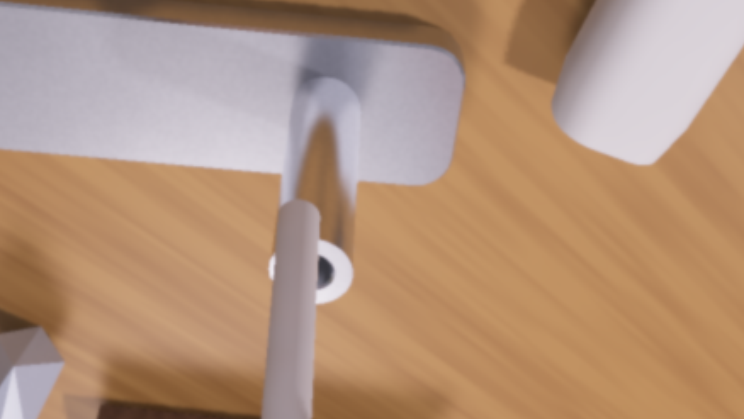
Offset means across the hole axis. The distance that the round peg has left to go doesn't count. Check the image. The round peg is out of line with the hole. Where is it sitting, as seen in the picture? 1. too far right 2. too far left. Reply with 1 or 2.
2
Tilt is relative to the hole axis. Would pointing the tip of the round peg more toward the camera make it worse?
Yes
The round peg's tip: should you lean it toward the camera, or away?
away
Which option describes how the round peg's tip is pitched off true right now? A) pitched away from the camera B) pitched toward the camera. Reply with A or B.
B
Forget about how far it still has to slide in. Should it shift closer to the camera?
No
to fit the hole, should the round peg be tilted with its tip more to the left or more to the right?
right
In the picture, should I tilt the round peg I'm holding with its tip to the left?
No
